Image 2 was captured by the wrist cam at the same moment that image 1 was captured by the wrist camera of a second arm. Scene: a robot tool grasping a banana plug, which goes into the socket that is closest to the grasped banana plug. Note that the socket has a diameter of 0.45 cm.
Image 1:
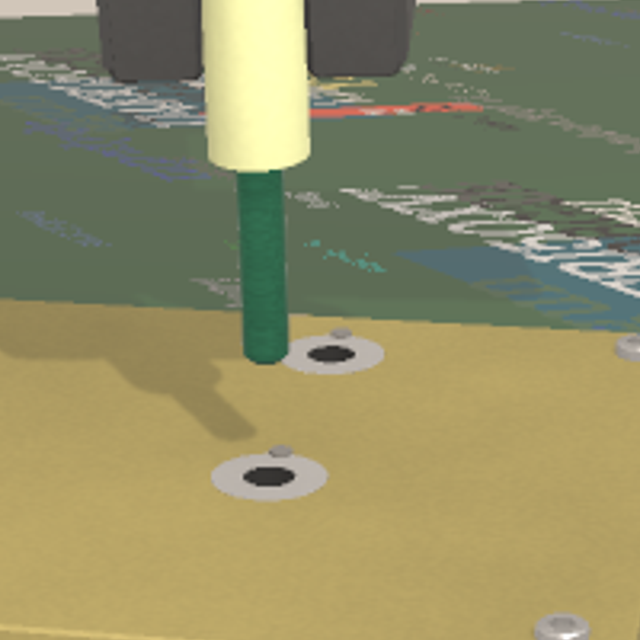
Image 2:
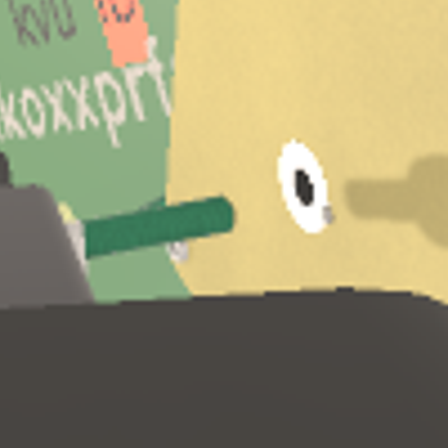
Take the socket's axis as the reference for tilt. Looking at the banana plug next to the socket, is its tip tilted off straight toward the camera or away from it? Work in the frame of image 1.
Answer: Its tip is tilted off away from the camera.

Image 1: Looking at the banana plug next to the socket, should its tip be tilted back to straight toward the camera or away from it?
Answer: Its tip should be tilted back toward the camera.

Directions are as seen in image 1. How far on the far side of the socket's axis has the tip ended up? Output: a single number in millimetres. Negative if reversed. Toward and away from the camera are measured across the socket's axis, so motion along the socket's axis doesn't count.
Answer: 2

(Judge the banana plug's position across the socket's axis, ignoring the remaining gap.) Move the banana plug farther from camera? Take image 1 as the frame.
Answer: No

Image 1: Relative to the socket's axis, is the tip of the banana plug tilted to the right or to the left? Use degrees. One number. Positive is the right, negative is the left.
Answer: 1

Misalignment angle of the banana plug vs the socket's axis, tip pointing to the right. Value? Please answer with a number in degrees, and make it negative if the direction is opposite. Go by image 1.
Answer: 1
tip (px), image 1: (266, 358)
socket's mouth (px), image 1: (269, 476)
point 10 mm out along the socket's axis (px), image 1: (267, 366)
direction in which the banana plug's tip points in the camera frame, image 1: [0.06, 0.85, 0.53]
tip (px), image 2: (230, 212)
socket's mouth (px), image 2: (303, 187)
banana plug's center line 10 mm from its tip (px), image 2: (141, 229)
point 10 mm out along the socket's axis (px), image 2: (220, 206)
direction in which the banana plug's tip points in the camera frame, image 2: [0.97, -0.14, 0.22]
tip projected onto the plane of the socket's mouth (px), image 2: (313, 193)
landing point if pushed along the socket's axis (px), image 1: (267, 467)
